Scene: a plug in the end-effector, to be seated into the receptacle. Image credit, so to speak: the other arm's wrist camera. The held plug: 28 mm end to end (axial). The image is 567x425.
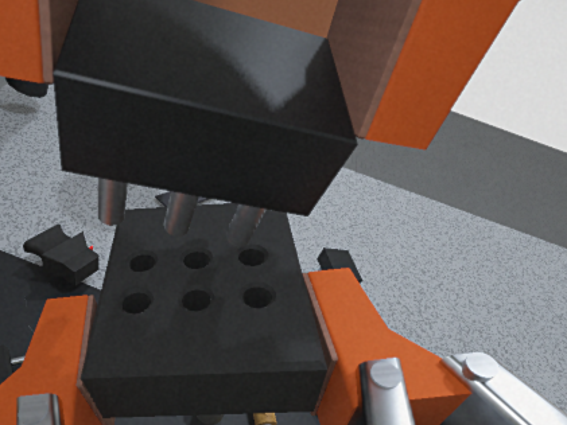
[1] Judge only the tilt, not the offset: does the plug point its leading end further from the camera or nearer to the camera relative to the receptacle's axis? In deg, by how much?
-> 14° further
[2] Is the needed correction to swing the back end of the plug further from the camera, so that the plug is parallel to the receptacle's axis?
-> Yes
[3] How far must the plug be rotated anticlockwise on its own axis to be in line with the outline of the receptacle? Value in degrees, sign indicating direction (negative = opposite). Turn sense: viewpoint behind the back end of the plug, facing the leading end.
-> 0
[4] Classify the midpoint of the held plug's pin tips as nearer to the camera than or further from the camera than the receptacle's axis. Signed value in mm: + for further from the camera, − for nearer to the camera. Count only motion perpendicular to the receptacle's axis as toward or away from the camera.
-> 7
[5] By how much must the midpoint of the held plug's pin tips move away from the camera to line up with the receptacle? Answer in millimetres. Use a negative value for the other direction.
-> -7
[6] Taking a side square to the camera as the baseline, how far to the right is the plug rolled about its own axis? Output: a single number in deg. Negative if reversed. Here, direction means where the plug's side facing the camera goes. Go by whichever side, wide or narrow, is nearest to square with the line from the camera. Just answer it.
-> 8
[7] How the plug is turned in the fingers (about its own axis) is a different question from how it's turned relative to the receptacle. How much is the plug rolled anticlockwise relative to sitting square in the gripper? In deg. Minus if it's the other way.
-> 0
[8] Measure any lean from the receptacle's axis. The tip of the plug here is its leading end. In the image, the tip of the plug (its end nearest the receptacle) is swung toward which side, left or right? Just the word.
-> left
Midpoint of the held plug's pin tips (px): [177, 203]
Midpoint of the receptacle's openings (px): [196, 276]
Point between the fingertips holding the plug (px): [207, 95]
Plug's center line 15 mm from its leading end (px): [194, 137]
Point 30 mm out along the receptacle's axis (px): [181, 130]
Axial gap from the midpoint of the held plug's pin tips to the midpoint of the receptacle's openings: 13 mm
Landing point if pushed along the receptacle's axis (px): [184, 254]
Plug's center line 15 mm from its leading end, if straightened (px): [167, 124]
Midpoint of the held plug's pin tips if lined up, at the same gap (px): [190, 224]
